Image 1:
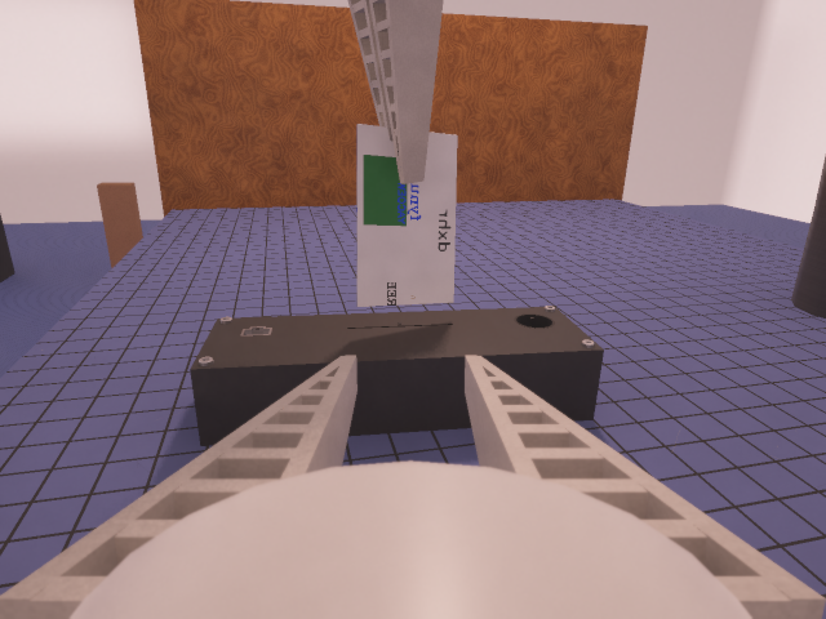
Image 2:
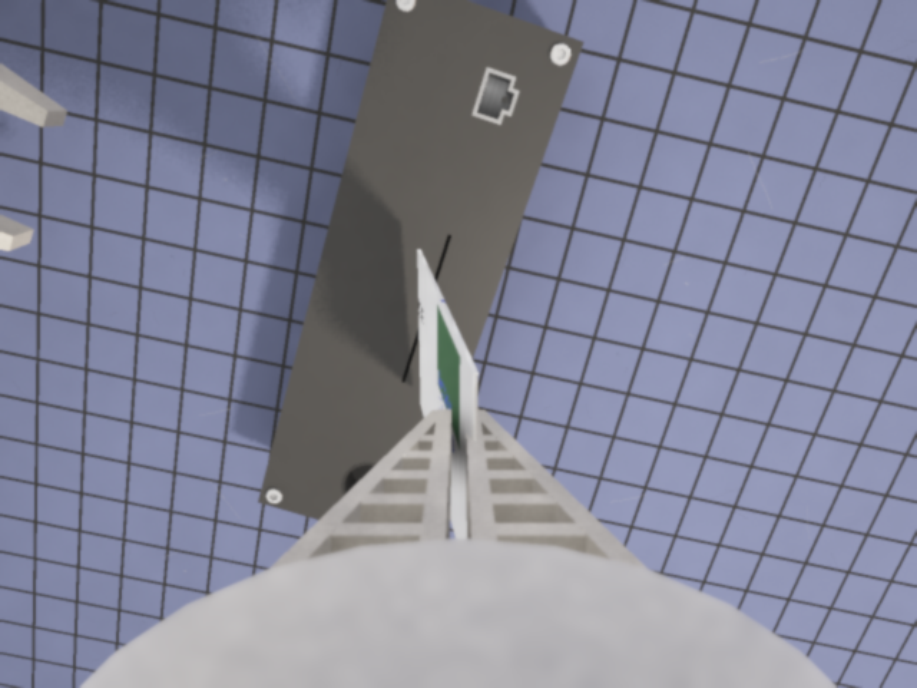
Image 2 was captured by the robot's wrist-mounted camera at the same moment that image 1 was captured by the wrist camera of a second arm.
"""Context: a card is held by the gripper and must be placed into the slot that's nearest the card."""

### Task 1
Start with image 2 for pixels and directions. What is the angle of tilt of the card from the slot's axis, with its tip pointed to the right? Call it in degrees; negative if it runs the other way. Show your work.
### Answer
Tip at x=420, y=330
50 mm back along its center line: x=445, y=406
If it were straight, that would be at x=403, y=389
The difference has a component of 44.9 px to the right
At about 3.96 px/mm, that's 44.9 / 3.96 = 11.3 mm
Its tail end leans asin(11.3 / 50) = 13° that way, so its tip points to the left
=> -13

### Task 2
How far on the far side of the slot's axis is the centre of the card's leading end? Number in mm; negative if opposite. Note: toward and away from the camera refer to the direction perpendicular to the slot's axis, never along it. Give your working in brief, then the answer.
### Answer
Image 2: tip at x=420, y=330, slot at x=425, y=311
Image 1: tip at x=407, y=304, slot at x=400, y=326
Let g be the gap along the axis, d the offset away from image 2's camera, and s the offset to the right in image 2
s ≈ 0.2 mm
In image 2 it looks 6.4 mm out along the axis: 0.28 g + 0.96 d = 6.4
In image 1 it looks 10.9 mm out along the axis: 0.92 g + 0.06 d + 0.38 s = 10.9
Solving: g = 11.6 mm, d = 3.3 mm
=> 3.3

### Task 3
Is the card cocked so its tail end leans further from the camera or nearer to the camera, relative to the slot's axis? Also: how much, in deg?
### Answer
Further, 2 degrees

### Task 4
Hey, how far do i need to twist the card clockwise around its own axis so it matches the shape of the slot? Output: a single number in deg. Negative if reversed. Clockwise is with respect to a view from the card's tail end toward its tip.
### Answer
18
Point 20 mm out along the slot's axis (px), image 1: x=400, y=289
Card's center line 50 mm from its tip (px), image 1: x=408, y=204
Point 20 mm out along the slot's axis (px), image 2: x=420, y=328
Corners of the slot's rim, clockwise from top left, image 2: x=447, y=237, x=450, y=238, x=405, y=380, x=402, y=379
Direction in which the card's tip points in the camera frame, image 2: [-0.18, -0.40, 0.90]
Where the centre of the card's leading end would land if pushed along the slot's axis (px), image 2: x=423, y=320
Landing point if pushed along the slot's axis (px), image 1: x=407, y=325

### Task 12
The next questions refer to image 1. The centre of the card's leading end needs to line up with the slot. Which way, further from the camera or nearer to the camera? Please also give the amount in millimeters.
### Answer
Nearer, 0.7 mm
